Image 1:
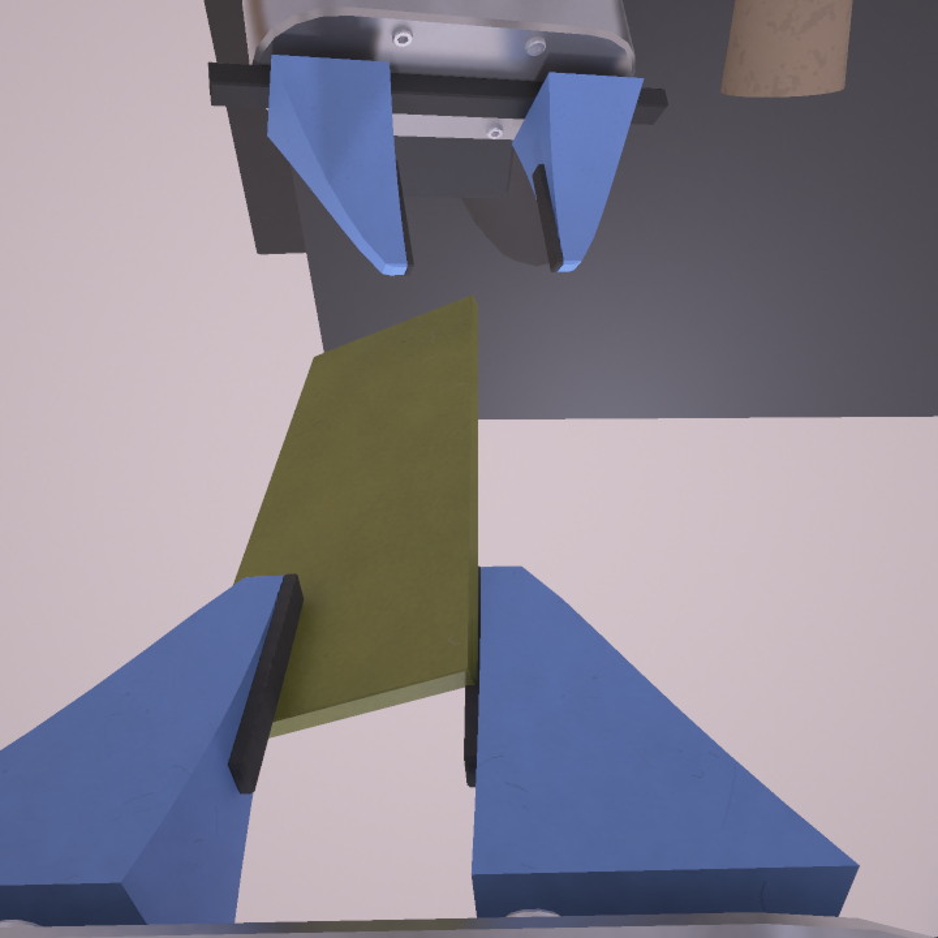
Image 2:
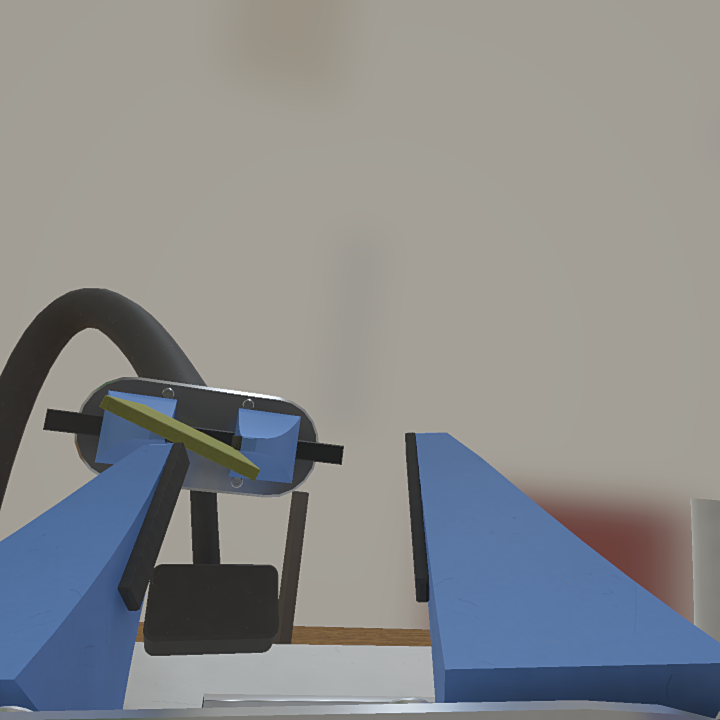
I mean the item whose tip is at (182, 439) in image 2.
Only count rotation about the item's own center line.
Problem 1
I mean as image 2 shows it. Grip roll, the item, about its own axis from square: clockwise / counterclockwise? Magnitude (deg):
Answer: 19.0 degrees clockwise
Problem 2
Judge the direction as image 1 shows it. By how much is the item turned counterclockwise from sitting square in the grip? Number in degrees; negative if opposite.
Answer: 19.0
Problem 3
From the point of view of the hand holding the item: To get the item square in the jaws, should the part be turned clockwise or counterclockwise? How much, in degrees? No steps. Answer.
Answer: 19.0 degrees clockwise
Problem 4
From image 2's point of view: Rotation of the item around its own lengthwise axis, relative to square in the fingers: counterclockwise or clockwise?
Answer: clockwise
